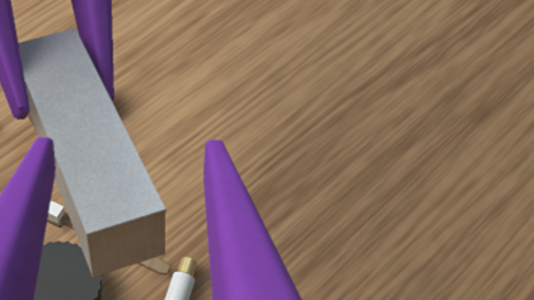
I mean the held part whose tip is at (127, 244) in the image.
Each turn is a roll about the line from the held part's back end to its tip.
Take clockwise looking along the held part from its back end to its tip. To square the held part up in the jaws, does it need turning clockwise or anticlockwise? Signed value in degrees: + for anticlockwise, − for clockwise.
13
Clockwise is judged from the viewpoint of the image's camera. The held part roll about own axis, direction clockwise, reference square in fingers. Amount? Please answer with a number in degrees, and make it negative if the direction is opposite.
-13
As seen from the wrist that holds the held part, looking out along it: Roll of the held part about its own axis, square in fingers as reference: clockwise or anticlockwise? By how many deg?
Clockwise, 13 deg
